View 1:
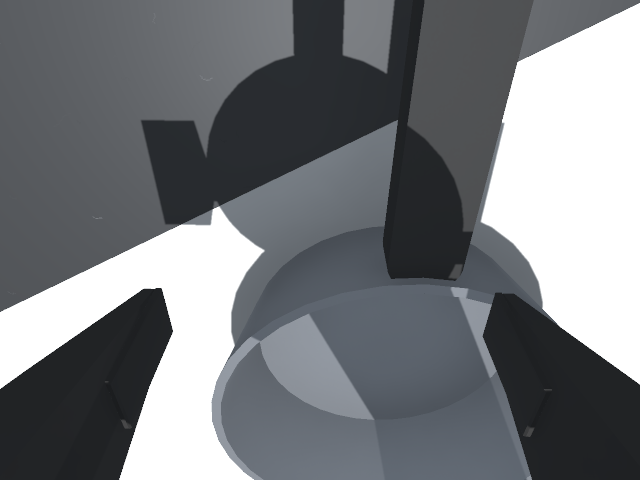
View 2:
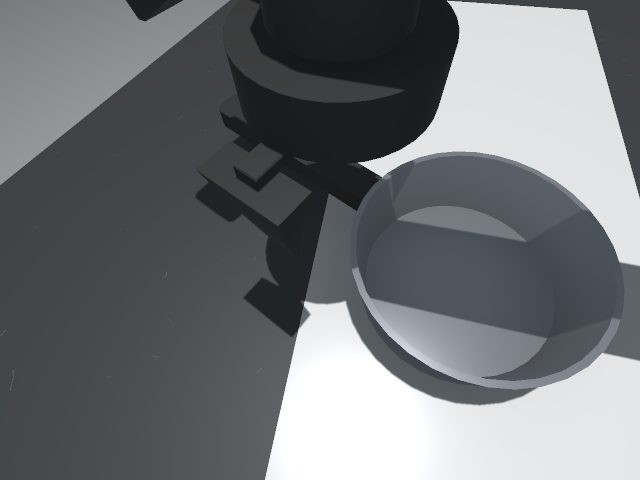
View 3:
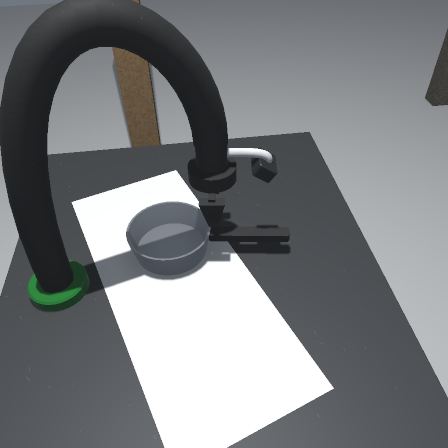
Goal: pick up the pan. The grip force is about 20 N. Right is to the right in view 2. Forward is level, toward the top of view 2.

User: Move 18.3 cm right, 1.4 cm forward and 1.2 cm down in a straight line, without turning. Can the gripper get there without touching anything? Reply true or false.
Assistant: true
